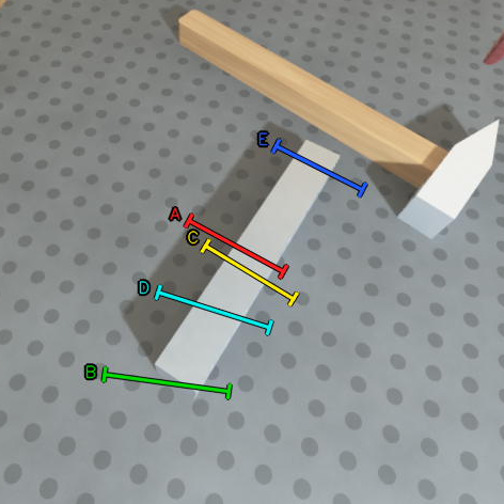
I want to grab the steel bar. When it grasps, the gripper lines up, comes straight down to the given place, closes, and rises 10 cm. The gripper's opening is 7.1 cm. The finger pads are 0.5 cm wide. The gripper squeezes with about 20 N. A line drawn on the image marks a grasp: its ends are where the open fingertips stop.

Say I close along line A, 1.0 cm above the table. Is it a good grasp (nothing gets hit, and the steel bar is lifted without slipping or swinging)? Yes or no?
Yes
